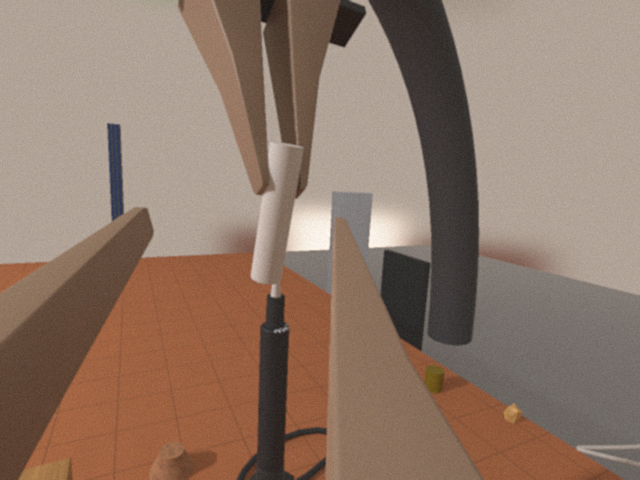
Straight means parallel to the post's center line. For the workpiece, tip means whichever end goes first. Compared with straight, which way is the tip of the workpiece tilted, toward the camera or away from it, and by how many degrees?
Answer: Away from the camera, 7.9°
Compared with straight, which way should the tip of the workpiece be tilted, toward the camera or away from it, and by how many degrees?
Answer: Toward the camera, 7.9°
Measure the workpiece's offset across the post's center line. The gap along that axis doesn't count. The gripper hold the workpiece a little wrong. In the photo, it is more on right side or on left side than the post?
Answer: Left side
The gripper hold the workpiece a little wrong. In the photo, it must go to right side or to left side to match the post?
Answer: Right side
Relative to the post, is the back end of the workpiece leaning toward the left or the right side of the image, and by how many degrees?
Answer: Toward the right side, 7.0 degrees
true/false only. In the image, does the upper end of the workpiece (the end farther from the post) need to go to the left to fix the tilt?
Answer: true
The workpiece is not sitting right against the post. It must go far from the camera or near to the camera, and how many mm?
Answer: Far from the camera, by 9 mm.
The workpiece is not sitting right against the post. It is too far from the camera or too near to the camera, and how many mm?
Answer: Too near to the camera, by 9 mm.
